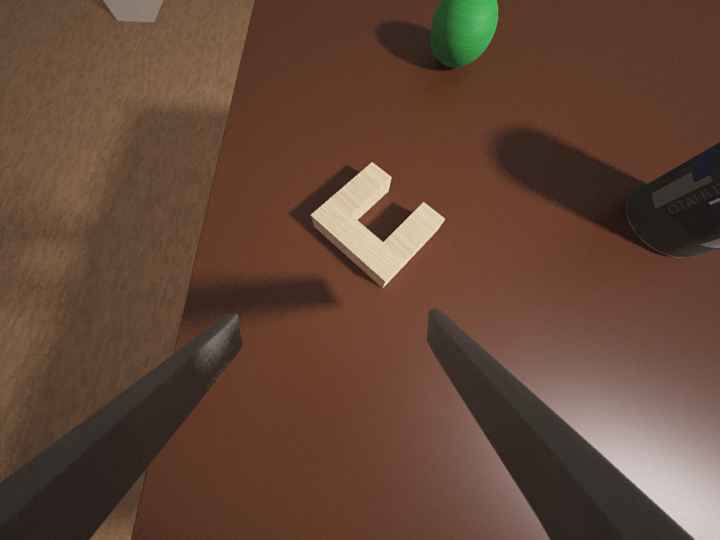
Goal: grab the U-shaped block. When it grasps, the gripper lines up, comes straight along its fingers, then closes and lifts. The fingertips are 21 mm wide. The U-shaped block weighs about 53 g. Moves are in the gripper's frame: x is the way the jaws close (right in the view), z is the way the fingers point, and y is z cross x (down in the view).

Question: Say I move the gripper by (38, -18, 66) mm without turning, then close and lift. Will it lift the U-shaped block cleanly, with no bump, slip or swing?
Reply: No

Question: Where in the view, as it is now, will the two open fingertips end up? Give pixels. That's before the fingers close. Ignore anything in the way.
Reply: (319, 266) and (451, 263)

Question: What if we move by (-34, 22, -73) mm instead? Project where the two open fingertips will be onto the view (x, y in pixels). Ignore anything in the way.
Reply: (40, 519) and (384, 501)

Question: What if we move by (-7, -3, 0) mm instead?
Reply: (227, 327) and (416, 321)

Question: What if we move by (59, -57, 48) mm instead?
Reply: (343, 219) and (495, 217)

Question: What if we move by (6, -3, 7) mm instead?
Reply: (255, 320) and (434, 315)
